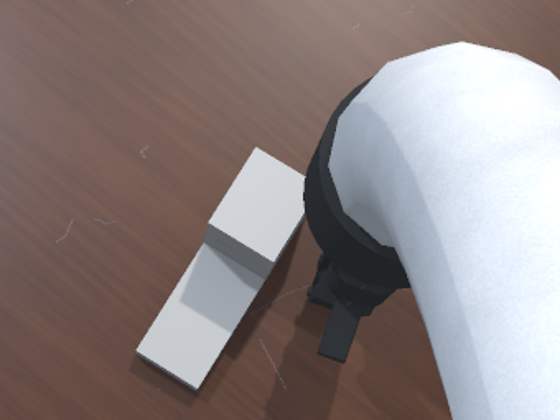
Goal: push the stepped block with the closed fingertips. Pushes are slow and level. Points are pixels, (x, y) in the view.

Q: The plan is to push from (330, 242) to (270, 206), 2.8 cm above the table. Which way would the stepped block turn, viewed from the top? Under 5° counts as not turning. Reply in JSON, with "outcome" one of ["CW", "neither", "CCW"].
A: {"outcome": "CCW"}
